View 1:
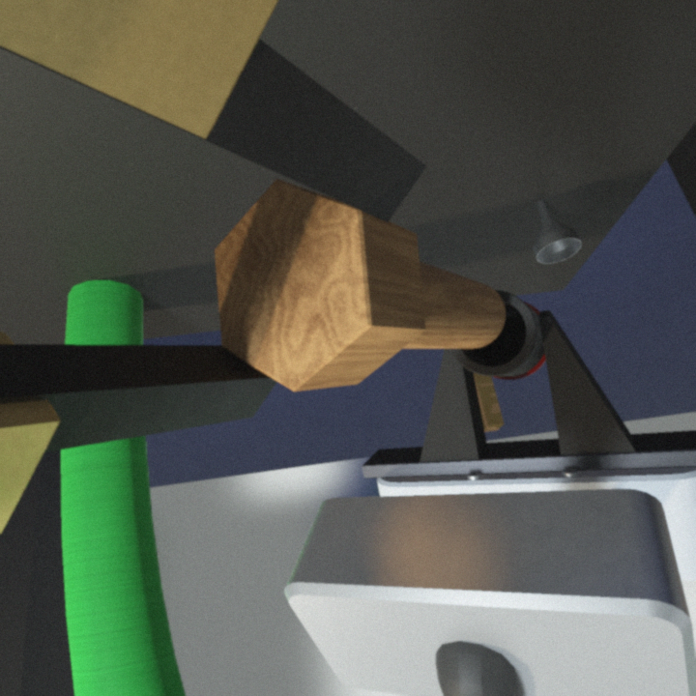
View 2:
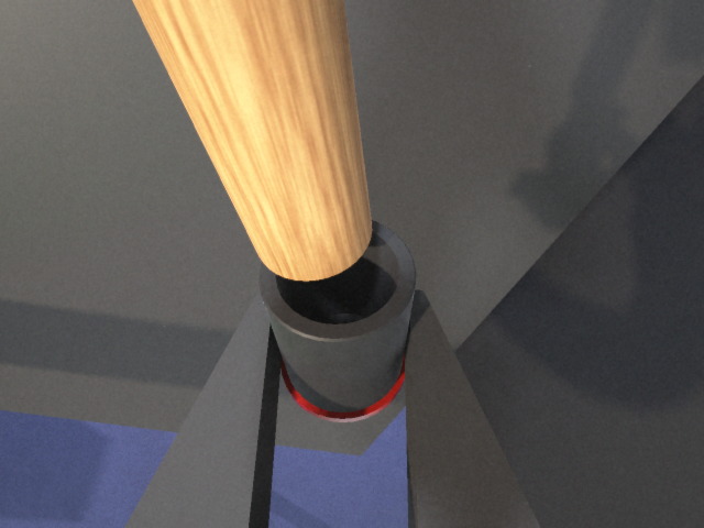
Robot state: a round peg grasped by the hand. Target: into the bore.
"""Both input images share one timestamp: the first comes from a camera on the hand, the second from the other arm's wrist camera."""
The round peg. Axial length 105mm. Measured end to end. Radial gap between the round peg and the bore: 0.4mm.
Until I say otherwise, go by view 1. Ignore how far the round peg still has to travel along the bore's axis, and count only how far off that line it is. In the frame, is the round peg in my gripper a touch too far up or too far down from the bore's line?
up
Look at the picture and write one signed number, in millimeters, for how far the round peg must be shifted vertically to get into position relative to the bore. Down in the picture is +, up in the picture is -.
+6.0 mm
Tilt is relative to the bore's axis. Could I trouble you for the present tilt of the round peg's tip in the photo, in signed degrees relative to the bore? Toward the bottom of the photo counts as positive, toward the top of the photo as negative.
-3°
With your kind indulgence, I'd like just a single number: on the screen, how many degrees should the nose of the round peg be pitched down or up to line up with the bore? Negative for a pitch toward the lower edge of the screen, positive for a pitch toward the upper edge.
-3°
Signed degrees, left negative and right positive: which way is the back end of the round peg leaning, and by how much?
-5°
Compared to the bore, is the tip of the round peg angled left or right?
Right.
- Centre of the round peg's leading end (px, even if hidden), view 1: (473, 315)
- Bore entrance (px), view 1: (490, 332)
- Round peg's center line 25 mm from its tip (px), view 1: (448, 311)
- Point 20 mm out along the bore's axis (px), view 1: (478, 328)
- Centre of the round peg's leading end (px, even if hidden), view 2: (315, 238)
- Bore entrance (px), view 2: (337, 270)
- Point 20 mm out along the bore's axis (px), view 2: (331, 192)
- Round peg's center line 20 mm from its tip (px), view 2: (292, 159)
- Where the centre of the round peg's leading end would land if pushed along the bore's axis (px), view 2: (316, 243)
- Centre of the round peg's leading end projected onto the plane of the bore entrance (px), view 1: (474, 316)
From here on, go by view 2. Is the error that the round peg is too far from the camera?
Yes
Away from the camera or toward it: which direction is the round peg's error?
Away from the camera.
